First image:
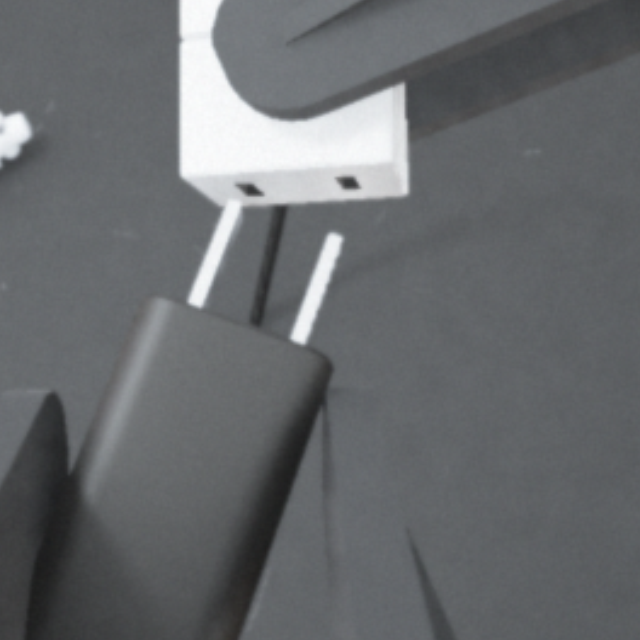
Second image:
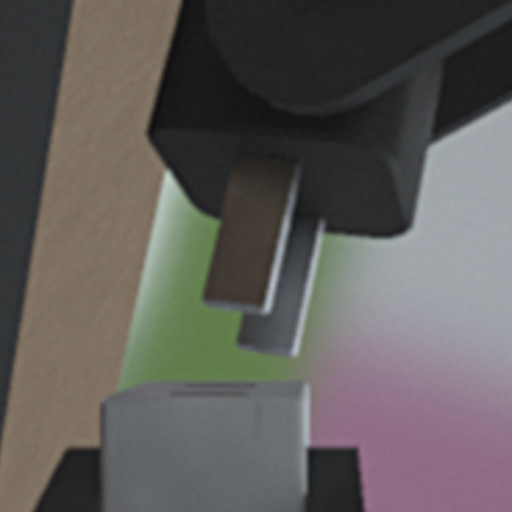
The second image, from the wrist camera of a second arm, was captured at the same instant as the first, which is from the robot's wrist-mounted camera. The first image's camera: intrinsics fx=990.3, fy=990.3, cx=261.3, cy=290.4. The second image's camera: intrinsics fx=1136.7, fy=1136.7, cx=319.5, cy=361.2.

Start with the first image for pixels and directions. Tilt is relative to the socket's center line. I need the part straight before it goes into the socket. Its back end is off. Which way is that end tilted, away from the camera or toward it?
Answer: Toward the camera.

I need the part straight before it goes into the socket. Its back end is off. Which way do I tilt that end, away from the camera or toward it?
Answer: Away from the camera.

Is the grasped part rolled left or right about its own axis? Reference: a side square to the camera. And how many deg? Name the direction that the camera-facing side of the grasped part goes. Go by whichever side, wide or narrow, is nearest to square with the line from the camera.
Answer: Left, 5.2°

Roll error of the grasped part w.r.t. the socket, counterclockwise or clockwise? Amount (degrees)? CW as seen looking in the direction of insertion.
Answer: Clockwise, 12.6°

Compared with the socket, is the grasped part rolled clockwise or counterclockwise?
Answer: Clockwise

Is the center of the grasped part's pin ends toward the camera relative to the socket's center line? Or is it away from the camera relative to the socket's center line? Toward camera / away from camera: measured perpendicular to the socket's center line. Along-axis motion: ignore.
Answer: Toward

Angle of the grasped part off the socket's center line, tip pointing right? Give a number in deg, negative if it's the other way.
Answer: 20.3

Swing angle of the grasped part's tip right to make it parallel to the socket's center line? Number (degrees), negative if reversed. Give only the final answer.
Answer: -20.3

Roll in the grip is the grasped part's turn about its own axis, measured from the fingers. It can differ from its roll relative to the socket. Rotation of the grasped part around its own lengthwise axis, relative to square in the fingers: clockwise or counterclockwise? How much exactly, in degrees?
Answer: Clockwise, 1.4°

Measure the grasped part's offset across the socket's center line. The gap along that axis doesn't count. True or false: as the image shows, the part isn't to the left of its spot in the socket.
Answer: False

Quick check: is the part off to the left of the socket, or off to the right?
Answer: It's off to the left.
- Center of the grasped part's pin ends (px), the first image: (285, 224)
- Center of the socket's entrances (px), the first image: (298, 186)
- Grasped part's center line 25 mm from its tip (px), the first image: (213, 415)
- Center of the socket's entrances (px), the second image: (214, 388)
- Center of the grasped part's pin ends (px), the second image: (250, 332)
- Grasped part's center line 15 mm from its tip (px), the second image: (281, 195)
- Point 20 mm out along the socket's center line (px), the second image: (214, 183)
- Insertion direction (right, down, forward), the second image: [0.00, 1.00, 0.04]
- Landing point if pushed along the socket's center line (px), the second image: (250, 388)
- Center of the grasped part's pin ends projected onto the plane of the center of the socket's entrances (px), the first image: (285, 180)

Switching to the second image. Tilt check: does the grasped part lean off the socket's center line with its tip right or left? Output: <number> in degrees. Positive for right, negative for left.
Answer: -12.6

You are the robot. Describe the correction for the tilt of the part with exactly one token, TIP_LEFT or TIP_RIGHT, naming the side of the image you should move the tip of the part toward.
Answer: TIP_RIGHT
